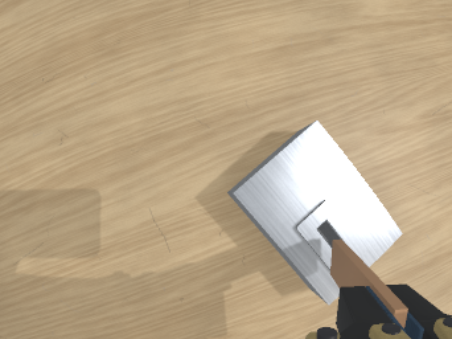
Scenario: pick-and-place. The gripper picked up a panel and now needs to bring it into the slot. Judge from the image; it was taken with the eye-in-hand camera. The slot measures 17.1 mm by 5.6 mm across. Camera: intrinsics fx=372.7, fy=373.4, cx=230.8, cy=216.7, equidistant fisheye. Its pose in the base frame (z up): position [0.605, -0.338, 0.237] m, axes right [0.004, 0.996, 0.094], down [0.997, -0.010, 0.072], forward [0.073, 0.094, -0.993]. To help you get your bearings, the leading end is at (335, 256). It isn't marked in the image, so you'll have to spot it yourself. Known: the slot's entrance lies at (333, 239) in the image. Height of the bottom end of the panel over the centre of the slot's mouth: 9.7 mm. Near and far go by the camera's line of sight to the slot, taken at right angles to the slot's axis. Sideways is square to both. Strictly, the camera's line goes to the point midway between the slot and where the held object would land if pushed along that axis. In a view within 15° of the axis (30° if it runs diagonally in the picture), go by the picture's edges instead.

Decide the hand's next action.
Tilt the panel's rear end 10 deg toward the top of the picture and 2 deg to the far side, pivoting on its leading end. Roll it 41 deg counterclockwise, as seen from its rear end. Move the panel 6.7 mm toward the top of the picture. Then slide it straight in.
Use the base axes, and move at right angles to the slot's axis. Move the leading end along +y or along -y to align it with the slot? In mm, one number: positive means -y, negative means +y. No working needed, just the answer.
-2.4
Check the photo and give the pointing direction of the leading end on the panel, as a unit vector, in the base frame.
[-0.14, 0.11, -0.98]
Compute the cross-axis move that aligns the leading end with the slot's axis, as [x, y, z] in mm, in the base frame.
[-6.3, 2.4, 0.0]
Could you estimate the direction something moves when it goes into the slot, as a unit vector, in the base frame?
[0.00, 0.00, -1.00]
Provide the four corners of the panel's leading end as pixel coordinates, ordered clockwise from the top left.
(332, 239), (341, 239), (338, 273), (329, 274)
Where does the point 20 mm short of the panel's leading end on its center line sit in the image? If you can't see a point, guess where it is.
(349, 273)
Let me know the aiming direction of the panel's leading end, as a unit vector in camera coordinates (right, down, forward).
[0.01, -0.21, 0.98]
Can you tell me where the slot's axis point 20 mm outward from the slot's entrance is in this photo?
(351, 245)
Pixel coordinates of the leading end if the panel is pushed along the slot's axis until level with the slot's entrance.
(328, 253)
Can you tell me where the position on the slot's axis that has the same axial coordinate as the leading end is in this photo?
(341, 242)
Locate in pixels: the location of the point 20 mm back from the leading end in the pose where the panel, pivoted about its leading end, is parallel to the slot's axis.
(354, 265)
